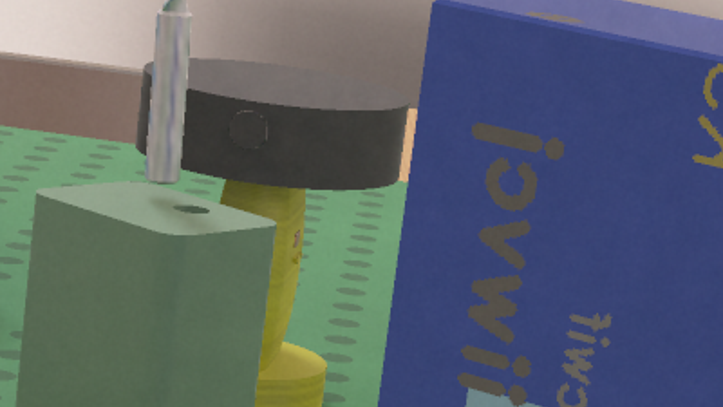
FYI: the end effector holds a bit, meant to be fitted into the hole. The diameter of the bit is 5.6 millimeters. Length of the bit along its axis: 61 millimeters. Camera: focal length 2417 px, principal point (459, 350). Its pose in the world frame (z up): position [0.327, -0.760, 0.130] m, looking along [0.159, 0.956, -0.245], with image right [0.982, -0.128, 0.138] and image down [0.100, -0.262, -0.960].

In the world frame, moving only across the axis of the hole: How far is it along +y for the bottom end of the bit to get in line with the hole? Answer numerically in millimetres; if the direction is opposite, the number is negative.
-6
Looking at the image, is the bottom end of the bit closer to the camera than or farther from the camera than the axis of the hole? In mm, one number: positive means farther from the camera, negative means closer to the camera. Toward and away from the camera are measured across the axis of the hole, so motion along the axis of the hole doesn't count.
6
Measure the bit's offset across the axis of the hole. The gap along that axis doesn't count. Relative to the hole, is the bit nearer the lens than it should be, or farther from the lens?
Farther
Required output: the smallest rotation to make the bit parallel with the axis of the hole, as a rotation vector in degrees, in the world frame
[0, 2, 0]
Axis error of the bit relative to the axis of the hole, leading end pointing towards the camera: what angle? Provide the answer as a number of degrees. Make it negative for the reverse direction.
0
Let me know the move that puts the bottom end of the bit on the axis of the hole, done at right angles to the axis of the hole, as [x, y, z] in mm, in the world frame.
[4.9, -6.0, 0.0]
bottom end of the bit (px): (161, 181)
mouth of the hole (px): (191, 209)
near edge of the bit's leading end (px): (161, 184)
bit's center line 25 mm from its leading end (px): (173, 27)
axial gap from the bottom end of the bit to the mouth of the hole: 3 mm
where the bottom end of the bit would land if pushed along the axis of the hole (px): (159, 198)
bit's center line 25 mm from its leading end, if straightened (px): (178, 27)
